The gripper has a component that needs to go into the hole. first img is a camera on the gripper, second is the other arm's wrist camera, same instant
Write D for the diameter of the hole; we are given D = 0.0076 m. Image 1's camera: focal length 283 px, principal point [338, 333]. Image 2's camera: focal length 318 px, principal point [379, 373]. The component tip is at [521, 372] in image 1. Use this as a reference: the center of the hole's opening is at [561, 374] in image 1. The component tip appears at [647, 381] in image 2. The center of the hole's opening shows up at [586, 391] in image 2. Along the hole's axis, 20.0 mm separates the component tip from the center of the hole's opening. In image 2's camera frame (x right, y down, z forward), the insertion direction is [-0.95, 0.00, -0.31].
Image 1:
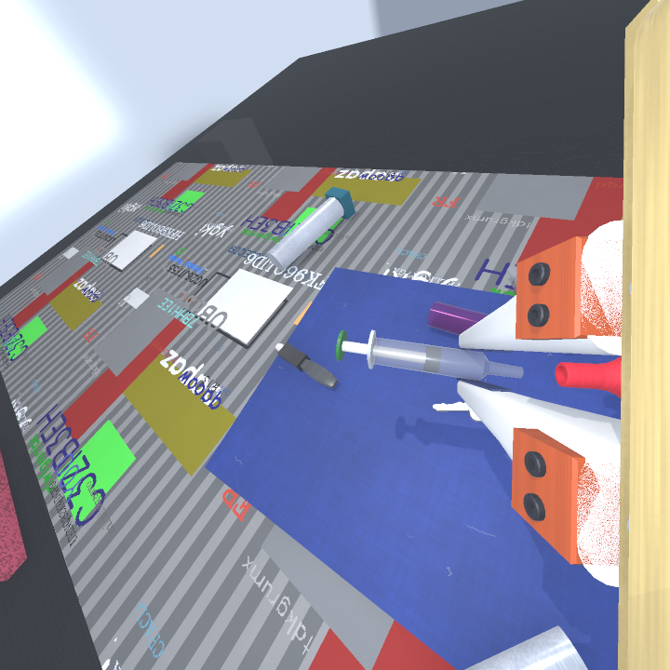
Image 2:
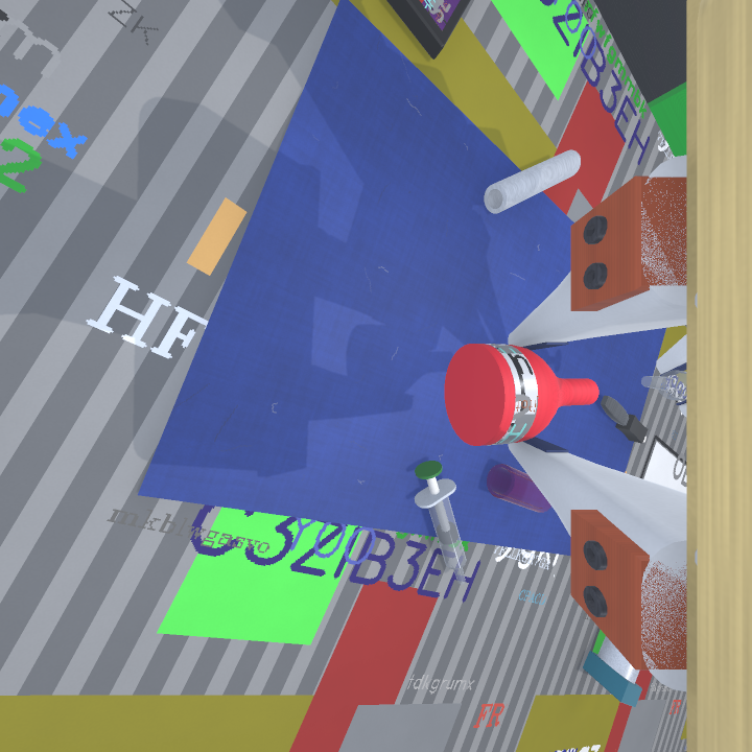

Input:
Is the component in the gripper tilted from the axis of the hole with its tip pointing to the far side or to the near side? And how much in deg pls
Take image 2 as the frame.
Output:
Far side, 1°
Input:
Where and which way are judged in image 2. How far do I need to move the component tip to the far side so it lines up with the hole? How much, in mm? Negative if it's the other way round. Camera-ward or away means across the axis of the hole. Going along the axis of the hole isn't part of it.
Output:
10.3
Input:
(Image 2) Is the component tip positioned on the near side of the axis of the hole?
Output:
Yes
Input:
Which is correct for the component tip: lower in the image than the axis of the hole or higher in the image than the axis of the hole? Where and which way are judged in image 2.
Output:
Higher
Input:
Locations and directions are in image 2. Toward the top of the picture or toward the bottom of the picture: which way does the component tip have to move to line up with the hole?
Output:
Down
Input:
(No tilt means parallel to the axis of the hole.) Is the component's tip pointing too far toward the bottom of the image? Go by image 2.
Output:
No
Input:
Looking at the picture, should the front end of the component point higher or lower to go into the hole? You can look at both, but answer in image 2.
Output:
lower
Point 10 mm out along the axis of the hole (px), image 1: [535, 373]
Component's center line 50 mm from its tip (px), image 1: [400, 354]
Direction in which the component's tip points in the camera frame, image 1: [0.96, 0.14, -0.24]
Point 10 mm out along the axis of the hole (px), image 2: [604, 391]
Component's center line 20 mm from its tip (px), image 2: [680, 385]
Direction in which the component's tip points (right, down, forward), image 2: [-0.95, -0.10, -0.29]
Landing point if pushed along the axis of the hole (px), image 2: [611, 381]
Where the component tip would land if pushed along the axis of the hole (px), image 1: [576, 375]
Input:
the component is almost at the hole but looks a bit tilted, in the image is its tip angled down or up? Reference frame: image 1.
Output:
its tip is angled down.
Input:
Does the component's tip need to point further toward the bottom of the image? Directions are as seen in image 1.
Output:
No
